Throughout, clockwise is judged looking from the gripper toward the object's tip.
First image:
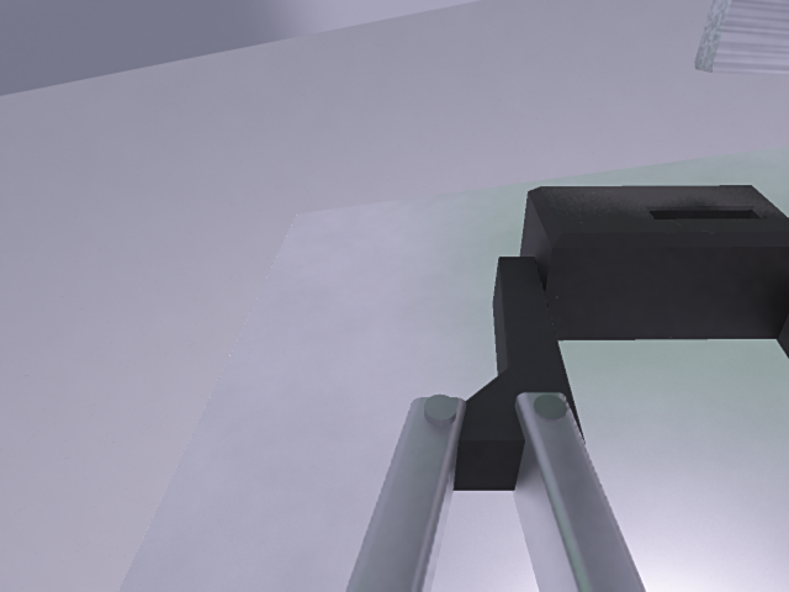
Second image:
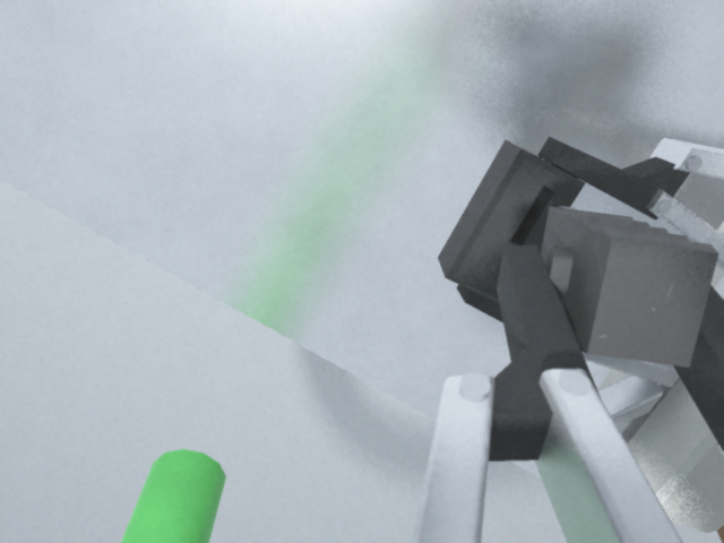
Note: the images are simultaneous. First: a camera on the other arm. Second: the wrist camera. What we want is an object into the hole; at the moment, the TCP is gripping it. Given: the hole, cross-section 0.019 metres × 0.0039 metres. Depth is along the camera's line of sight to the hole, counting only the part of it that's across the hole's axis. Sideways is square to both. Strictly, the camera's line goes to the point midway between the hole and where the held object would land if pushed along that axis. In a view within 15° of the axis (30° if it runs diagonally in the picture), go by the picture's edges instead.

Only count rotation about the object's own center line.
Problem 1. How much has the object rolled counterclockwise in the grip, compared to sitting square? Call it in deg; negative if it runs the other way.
-8

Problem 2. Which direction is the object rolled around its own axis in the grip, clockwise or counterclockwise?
clockwise
